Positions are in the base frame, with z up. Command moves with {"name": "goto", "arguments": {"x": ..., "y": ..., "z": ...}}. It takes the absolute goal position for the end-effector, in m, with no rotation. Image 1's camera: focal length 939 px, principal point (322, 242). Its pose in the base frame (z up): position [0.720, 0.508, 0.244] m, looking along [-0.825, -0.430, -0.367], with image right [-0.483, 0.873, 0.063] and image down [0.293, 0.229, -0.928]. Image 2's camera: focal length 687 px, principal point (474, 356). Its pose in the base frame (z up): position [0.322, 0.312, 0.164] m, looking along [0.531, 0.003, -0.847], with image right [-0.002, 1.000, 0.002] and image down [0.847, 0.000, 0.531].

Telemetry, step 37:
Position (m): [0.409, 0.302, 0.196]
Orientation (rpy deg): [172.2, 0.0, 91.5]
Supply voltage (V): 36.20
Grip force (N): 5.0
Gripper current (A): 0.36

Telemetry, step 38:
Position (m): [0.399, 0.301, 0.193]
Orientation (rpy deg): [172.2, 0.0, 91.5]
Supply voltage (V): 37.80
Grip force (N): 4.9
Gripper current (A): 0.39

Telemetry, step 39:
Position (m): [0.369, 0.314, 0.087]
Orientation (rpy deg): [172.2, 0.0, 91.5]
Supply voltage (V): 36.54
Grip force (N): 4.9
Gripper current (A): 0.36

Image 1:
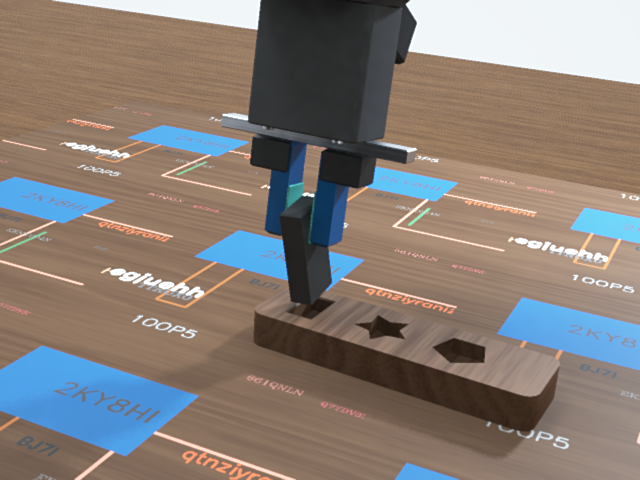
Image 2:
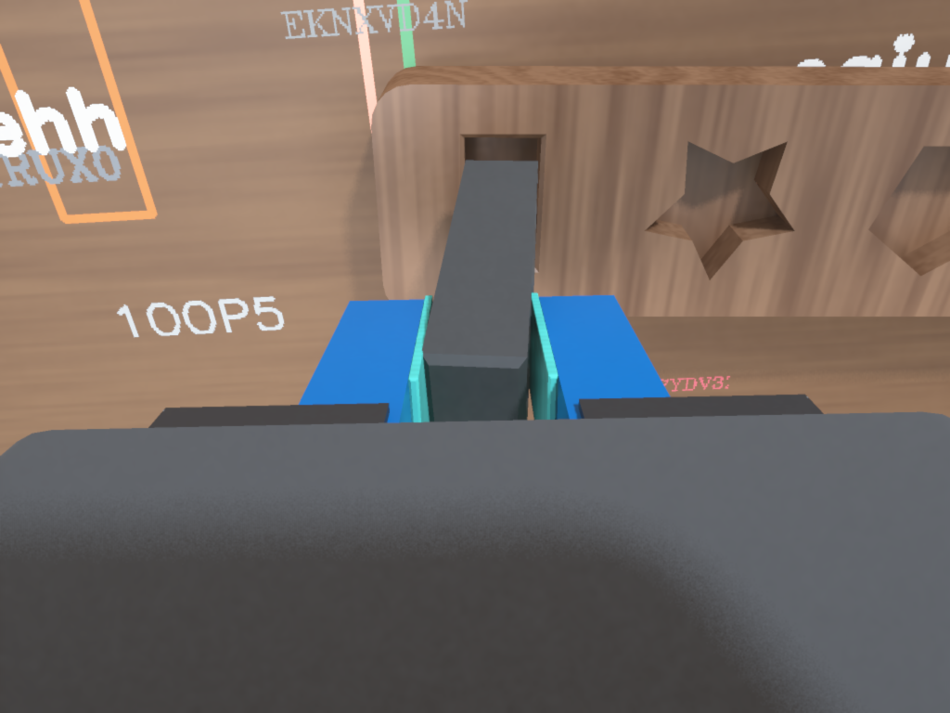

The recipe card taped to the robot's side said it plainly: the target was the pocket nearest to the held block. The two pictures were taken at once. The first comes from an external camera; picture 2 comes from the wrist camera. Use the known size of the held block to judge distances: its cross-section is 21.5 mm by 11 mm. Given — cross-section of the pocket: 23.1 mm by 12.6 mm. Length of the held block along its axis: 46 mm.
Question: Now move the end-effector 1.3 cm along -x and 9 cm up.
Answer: {"name": "goto", "arguments": {"x": 0.356, "y": 0.314, "z": 0.177}}
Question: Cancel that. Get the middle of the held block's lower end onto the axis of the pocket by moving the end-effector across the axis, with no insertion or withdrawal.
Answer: {"name": "goto", "arguments": {"x": 0.369, "y": 0.314, "z": 0.087}}
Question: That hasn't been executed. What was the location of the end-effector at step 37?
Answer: [0.409, 0.302, 0.196]
